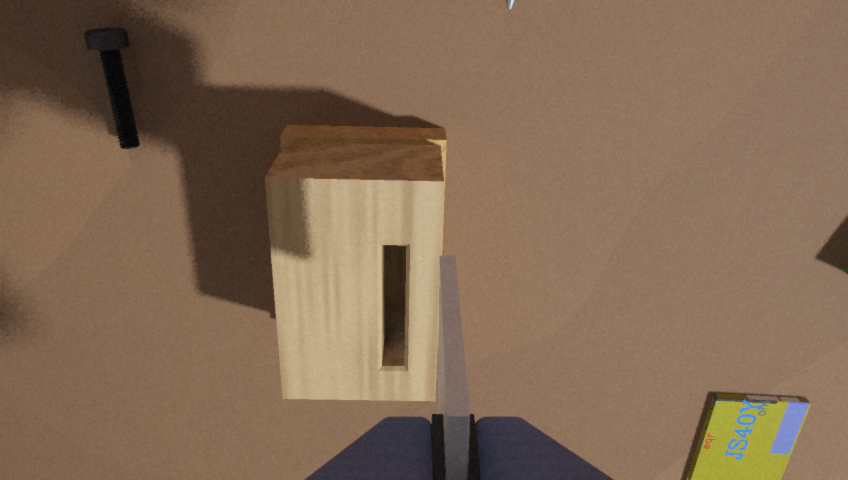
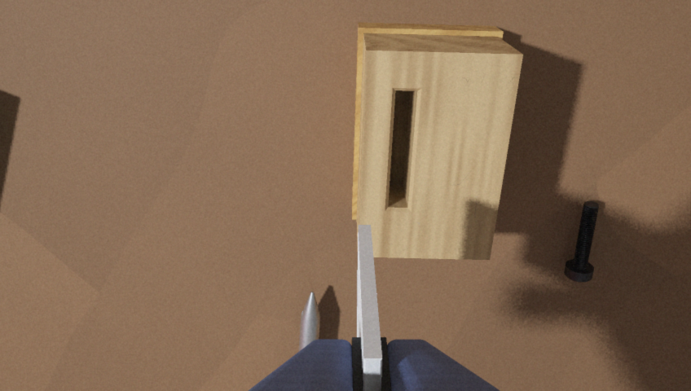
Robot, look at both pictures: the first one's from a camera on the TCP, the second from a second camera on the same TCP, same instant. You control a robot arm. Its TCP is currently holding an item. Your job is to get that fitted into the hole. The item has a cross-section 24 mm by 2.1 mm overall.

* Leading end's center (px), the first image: [446, 331]
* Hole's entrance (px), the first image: [393, 310]
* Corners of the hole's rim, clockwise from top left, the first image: [381, 246], [406, 247], [404, 368], [381, 367]
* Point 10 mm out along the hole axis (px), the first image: [391, 340]
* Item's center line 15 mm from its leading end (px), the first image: [449, 400]
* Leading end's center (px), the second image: [363, 284]
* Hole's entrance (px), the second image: [402, 153]
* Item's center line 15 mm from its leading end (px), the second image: [366, 342]
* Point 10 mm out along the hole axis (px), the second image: [406, 171]
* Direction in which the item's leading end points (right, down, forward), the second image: [0.00, -0.43, 0.90]
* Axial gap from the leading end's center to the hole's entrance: 28 mm
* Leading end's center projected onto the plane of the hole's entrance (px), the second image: [360, 211]
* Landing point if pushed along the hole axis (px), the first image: [440, 244]

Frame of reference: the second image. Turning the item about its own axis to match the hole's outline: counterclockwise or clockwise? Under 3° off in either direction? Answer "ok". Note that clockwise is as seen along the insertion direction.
ok

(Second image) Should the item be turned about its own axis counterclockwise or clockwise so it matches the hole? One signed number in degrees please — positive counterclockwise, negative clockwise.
-1

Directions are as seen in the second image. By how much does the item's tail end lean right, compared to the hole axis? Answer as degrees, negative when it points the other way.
0

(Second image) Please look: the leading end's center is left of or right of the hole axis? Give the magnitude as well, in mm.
11 mm left

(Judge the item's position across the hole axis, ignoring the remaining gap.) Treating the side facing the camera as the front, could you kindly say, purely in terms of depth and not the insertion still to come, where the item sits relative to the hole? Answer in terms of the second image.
Behind it
